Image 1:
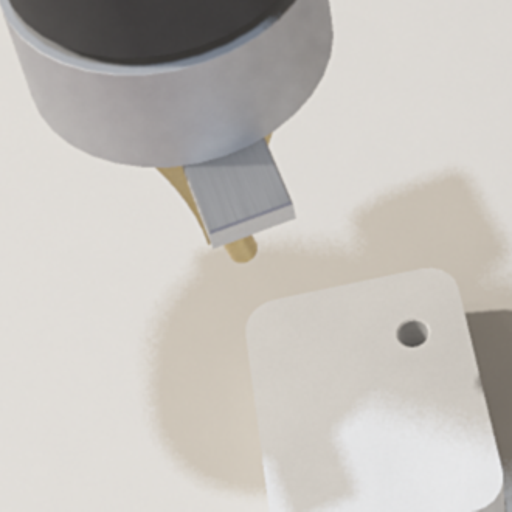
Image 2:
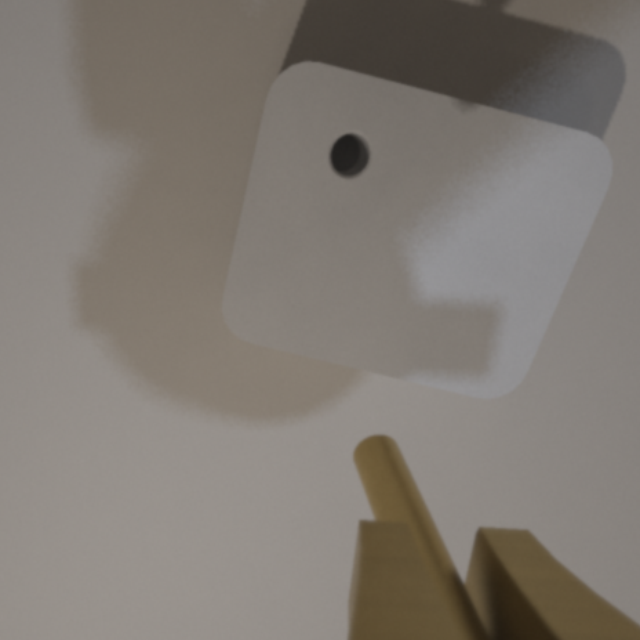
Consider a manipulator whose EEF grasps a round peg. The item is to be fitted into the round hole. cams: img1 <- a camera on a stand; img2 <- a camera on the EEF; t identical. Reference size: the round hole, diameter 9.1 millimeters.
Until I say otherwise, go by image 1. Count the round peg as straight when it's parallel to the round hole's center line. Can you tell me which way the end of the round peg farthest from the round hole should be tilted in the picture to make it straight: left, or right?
Right

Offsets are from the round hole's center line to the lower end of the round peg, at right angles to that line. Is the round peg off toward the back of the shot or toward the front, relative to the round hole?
Toward the front

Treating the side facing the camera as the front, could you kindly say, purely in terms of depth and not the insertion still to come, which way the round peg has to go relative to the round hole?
Toward the back

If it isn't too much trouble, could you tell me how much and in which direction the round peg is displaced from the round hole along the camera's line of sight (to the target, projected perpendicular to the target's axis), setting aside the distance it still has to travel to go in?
9.9 mm toward the camera

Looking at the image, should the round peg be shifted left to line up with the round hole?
No

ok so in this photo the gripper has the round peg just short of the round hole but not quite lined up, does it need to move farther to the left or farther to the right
farther to the right

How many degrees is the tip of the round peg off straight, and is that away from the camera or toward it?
8.7°, away from the camera
